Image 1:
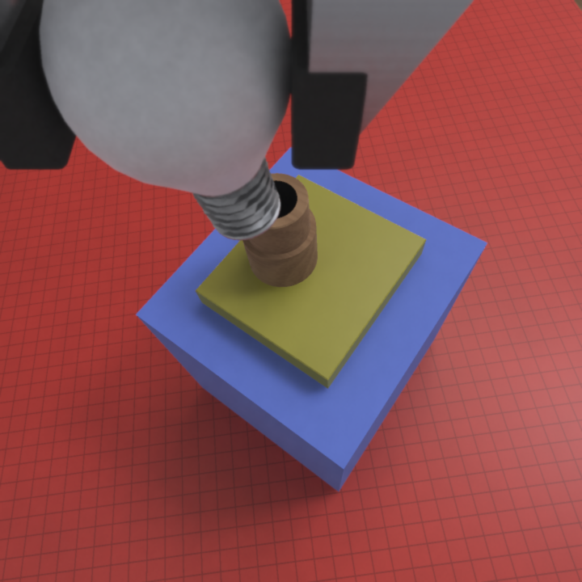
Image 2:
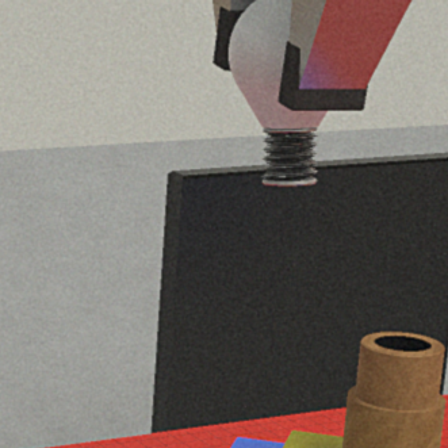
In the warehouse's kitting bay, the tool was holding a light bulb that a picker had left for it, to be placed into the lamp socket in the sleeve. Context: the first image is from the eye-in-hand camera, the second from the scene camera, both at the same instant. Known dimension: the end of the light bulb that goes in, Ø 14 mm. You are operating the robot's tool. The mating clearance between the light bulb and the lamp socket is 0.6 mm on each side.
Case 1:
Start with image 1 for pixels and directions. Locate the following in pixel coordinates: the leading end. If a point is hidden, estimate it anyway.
(246, 211)

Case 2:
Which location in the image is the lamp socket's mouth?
(273, 199)

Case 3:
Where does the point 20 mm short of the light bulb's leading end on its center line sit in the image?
(208, 134)

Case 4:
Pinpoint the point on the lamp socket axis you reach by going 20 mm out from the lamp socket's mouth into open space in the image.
(265, 153)

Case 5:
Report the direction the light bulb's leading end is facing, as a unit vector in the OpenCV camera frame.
[0.21, 0.44, 0.87]

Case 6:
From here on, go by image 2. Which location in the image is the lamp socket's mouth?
(402, 343)

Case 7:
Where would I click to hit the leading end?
(289, 183)

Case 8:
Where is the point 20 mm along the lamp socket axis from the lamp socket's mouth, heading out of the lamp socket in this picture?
(411, 270)

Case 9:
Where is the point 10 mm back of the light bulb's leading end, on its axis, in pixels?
(289, 142)

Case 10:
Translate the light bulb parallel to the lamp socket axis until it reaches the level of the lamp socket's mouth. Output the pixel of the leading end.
(274, 352)

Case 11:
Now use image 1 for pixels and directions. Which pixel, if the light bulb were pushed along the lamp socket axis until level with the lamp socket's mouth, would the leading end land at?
(272, 309)

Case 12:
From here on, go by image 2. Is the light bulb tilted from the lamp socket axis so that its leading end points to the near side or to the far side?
near side

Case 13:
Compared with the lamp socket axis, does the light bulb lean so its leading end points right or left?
right

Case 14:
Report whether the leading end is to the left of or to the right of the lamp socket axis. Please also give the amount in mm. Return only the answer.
33 mm left

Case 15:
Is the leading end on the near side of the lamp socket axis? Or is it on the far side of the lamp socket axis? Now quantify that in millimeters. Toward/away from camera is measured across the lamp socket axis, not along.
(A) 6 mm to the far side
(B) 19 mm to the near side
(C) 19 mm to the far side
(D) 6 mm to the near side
B

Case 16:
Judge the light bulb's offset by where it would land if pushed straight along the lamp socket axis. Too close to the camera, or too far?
Too close.
